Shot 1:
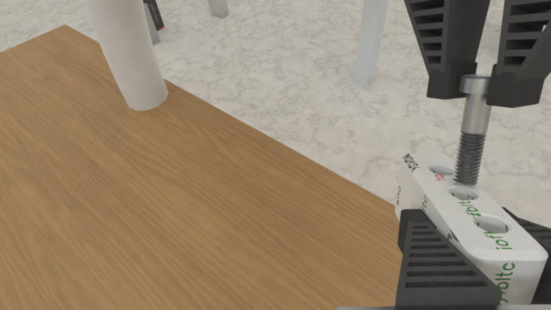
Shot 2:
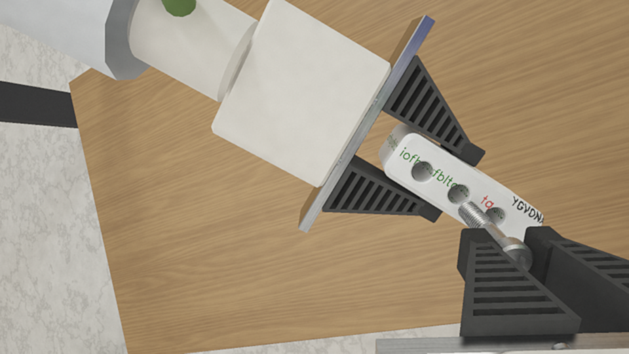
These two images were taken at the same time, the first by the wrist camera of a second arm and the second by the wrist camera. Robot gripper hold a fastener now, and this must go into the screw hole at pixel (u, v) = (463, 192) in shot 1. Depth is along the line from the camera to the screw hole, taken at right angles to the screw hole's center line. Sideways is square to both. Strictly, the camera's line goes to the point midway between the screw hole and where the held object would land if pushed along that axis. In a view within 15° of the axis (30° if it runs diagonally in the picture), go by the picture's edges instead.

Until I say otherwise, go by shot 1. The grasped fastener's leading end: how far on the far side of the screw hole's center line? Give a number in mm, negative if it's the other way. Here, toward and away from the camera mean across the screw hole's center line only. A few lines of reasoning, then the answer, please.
Shot 1: tip at (464, 182), screw hole at (463, 192)
Shot 2: tip at (467, 209), screw hole at (459, 195)
Let g be the gap along the axis, d the offset away from shot 1's camera, and s the offset to the right in shot 1
s ≈ -0.5 mm
In shot 1 it looks 4.5 mm out along the axis: 0.89 g + 0.46 d = 4.5
In shot 2 it looks 7.8 mm out along the axis: 0.42 g + 0.88 d - 0.22 s = 7.8
Solving: g = 0.7 mm, d = 8.4 mm
Answer: +8.4

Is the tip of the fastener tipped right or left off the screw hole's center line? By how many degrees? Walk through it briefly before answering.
Tip at (464, 182)
30 mm back along its center line: (476, 115)
If it were straight, that would be at (478, 117)
The difference has a component of 2.1 px left
At about 2.83 px/mm, that's 2.1 / 2.83 = 0.7 mm
Its back end leans asin(0.7 / 30) = 1° that way, so its tip points right
Answer: right, 1°

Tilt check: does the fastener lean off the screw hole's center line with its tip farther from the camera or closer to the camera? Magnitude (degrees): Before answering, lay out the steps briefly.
If it were straight, the fastener would be seen about 64° from end-on
It's seen about 71° from end-on
Its back end leans 71 - 64 = 7° farther from the camera, so its tip points closer to the camera
Answer: closer, 7°
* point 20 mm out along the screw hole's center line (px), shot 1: (472, 148)
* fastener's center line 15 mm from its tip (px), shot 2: (480, 224)
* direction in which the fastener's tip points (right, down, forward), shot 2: [0.00, -0.36, 0.93]
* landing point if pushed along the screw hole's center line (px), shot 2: (467, 209)
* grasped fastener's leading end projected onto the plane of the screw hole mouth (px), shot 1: (463, 183)

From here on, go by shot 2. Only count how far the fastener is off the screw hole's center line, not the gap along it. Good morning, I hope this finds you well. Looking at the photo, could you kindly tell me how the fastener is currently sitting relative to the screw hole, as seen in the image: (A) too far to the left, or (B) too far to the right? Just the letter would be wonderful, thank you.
B

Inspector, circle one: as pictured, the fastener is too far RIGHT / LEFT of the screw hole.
Right
